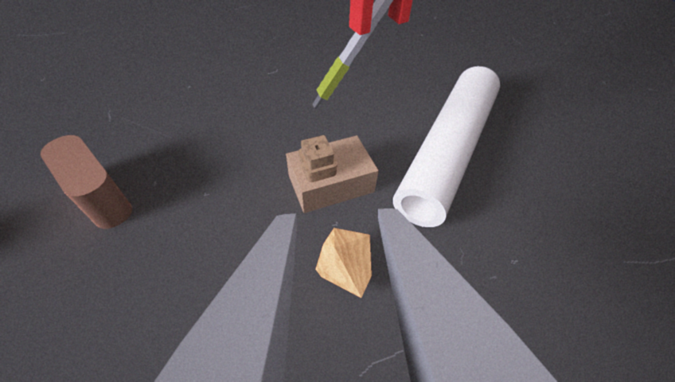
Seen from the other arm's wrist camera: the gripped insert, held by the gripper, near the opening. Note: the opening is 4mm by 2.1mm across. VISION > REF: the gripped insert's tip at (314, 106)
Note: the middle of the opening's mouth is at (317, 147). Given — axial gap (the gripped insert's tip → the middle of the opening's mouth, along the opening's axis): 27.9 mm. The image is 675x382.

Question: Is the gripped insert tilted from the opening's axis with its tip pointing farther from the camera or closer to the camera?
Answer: Closer

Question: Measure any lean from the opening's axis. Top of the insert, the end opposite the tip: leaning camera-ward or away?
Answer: Away

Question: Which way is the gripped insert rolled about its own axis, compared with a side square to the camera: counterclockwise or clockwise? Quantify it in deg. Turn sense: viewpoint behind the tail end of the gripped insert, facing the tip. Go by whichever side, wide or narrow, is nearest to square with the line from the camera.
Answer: Unclear from this view: somewhere between 3° counterclockwise and 56° counterclockwise. A closer look or another angle would help.

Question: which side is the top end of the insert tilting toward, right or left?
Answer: right

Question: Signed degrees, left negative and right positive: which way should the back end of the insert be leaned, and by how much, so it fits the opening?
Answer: -33°

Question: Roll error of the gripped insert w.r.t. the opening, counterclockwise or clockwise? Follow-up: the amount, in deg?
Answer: Hard to tell from this view: probably between 29° clockwise and 24° counterclockwise. I'd look again from closer, or from another side.

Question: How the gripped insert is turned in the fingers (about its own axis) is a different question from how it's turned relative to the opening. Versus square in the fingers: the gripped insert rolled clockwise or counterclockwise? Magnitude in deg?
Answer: Unclear from this view: probably between 21° clockwise and 32° counterclockwise. I'd look again from closer, or from another side.
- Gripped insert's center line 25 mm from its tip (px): (342, 64)
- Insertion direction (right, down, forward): [-0.02, 0.61, 0.79]
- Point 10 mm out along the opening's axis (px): (316, 134)
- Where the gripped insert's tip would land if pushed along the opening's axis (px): (315, 145)
